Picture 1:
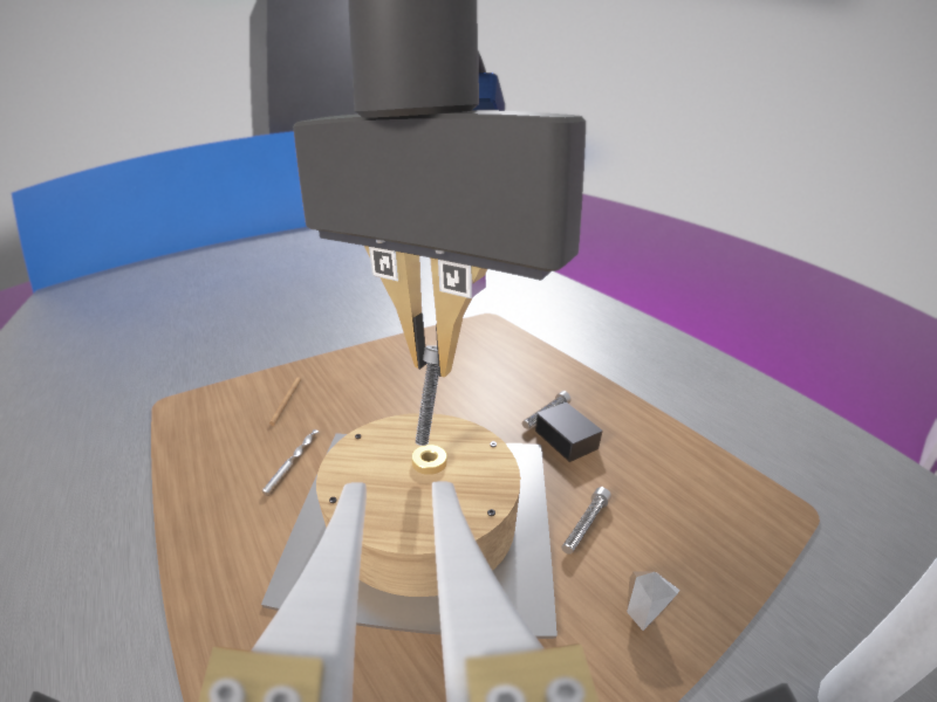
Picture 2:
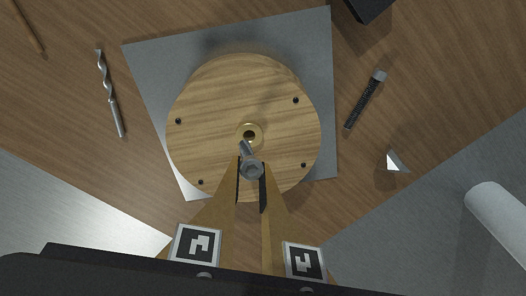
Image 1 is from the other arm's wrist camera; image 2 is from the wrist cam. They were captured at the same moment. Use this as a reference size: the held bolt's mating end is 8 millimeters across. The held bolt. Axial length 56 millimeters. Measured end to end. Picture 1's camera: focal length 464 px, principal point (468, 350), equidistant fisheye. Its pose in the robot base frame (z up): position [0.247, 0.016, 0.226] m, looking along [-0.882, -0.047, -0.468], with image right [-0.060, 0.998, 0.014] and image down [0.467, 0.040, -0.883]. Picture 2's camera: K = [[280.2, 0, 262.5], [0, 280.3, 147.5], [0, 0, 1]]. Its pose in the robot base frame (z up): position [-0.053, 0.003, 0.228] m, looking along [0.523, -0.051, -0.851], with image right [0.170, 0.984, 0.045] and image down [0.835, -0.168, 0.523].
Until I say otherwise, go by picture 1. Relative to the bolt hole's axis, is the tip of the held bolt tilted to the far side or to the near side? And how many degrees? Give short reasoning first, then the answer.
If it were straight, the held bolt would be seen about 51° from end-on
It's seen about 66° from end-on
Its rear end leans 66 - 51 = 15° to the far side, so its tip points to the near side
Final answer: near side, 15°
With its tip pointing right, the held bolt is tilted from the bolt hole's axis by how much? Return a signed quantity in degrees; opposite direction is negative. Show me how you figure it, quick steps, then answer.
Tip at (421, 443)
50 mm back along its center line: (434, 358)
If it were straight, that would be at (417, 367)
The difference has a component of 17.7 px right
At about 1.92 px/mm, that's 17.7 / 1.92 = 9.2 mm
Its rear end leans asin(9.2 / 50) = 11° that way, so its tip points left
Final answer: -11
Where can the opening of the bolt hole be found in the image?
(429, 455)
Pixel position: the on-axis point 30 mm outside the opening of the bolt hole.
(427, 414)
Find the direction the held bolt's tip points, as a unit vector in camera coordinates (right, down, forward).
[-0.17, 0.96, 0.21]
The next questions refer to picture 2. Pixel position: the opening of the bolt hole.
(249, 136)
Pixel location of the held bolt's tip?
(244, 144)
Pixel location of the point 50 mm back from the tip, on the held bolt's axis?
(250, 166)
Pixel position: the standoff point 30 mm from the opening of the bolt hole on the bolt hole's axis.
(249, 159)
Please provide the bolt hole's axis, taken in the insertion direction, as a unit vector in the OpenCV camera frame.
[-0.05, -0.52, 0.85]
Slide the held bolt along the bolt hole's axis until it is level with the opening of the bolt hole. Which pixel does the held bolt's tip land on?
(244, 138)
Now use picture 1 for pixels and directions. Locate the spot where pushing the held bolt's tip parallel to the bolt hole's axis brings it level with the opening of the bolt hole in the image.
(422, 456)
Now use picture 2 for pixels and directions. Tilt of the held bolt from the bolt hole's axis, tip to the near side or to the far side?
far side
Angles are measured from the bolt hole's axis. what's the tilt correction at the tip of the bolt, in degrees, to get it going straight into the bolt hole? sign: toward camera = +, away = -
+17°
